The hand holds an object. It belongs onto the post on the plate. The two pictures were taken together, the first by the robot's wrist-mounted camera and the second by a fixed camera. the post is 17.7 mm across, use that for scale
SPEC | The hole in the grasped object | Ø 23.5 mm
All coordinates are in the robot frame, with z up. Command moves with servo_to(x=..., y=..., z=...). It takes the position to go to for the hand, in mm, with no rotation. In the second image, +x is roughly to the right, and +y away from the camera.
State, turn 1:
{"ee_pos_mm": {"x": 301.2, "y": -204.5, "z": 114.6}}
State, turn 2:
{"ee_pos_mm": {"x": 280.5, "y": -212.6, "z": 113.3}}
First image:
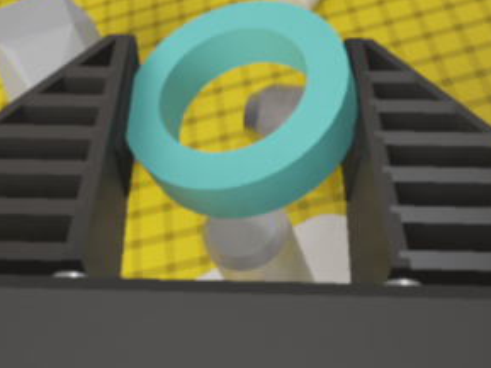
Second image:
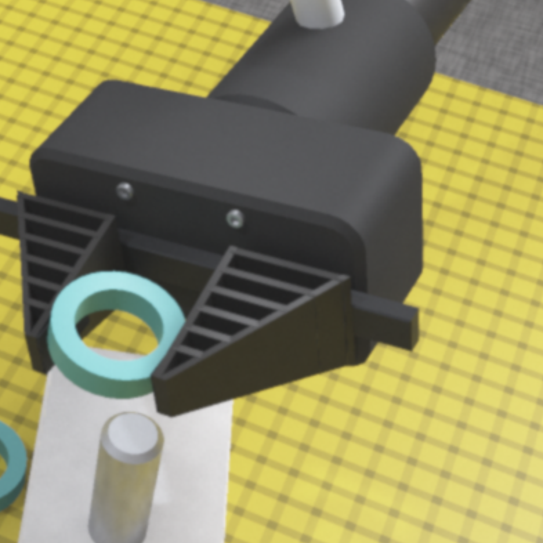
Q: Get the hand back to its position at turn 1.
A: servo_to(x=301.2, y=-204.5, z=114.6)
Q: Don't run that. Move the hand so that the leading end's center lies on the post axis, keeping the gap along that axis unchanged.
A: servo_to(x=289.1, y=-216.1, z=113.3)
